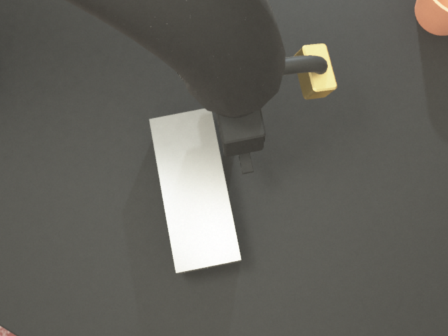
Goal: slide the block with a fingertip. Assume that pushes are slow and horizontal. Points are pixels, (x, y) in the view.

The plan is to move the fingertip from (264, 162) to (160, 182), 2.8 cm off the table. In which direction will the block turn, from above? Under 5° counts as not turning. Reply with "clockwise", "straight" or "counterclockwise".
counterclockwise
